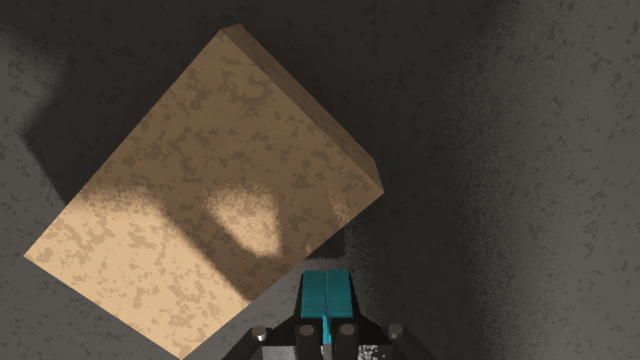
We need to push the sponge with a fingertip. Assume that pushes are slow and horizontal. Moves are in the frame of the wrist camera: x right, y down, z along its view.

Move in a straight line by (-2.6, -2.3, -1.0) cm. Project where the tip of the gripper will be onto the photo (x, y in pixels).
(255, 228)

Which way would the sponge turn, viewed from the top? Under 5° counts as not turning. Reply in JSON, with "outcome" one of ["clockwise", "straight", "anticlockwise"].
{"outcome": "straight"}

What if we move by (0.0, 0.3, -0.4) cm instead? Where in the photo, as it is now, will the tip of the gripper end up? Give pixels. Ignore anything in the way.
(326, 294)
